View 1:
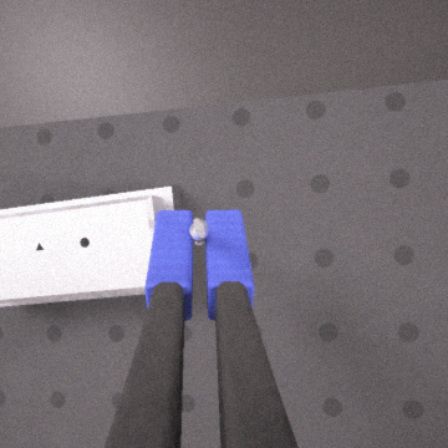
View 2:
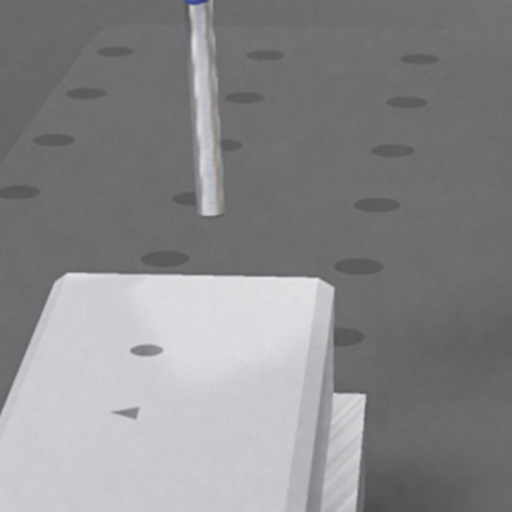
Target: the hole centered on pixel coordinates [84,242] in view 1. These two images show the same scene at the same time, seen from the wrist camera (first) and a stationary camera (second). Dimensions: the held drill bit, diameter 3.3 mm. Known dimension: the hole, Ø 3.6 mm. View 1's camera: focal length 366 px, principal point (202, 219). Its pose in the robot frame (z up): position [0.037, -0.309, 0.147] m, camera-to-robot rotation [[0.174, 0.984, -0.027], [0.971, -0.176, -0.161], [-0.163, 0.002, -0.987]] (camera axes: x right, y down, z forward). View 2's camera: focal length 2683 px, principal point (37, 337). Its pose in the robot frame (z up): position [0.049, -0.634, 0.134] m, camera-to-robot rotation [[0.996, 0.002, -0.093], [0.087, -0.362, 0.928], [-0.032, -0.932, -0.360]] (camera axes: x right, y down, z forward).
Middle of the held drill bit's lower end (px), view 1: (199, 240)
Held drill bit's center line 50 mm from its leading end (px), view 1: (199, 231)
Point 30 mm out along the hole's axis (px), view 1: (29, 249)
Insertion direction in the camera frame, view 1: [0.16, 0.00, 0.99]
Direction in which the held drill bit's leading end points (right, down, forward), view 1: [-0.01, 0.09, 1.00]
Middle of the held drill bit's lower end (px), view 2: (211, 216)
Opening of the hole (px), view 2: (146, 350)
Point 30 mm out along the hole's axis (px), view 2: (141, 76)
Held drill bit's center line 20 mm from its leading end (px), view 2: (200, 48)
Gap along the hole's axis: 1.5 mm
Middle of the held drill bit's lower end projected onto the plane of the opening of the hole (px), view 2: (211, 228)
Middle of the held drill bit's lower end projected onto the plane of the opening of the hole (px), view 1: (200, 239)
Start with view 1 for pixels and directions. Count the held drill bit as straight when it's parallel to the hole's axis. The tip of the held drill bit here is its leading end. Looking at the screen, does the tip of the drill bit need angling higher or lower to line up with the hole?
Higher
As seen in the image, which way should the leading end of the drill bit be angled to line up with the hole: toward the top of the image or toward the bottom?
top
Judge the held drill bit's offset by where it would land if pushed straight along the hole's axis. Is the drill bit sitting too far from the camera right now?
No
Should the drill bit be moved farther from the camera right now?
Yes
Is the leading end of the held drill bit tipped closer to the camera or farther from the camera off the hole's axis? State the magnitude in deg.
Farther, 11°
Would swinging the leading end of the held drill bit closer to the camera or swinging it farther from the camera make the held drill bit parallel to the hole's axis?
Closer
